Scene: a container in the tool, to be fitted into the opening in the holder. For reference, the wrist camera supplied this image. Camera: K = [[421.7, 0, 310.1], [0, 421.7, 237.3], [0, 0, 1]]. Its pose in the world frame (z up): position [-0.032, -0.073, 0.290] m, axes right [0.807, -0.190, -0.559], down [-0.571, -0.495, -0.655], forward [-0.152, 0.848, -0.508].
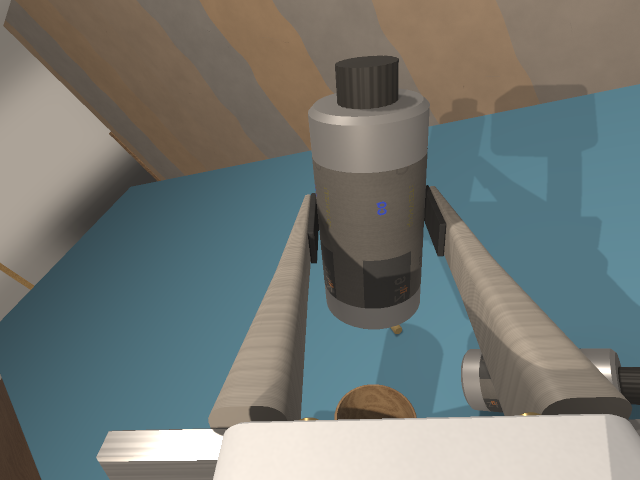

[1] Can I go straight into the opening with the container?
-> Yes. It's lined up and straight, so push it straight in.

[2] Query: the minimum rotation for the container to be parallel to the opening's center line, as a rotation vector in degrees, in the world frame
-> [0, 0, 0]

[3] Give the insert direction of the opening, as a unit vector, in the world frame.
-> [-0.49, 0.00, -0.87]

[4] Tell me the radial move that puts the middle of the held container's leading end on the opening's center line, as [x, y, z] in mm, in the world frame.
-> [-0.3, -0.4, 0.2]

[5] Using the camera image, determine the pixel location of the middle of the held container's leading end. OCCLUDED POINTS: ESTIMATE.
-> (372, 300)

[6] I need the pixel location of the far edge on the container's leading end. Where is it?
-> (371, 275)

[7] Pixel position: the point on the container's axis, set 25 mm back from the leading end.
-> (371, 251)

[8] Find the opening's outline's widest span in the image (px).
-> 78

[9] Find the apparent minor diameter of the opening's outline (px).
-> 68

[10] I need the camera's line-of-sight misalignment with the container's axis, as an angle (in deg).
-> 49.7

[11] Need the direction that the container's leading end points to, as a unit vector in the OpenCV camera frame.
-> [0.10, 0.85, 0.52]

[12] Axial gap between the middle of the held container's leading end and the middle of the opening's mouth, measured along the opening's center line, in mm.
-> 79 mm

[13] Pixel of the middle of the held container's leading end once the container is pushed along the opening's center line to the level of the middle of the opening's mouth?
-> (375, 416)

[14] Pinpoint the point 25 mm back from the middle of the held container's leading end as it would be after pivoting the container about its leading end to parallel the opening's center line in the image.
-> (371, 251)

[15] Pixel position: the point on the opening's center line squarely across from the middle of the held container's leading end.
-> (372, 300)
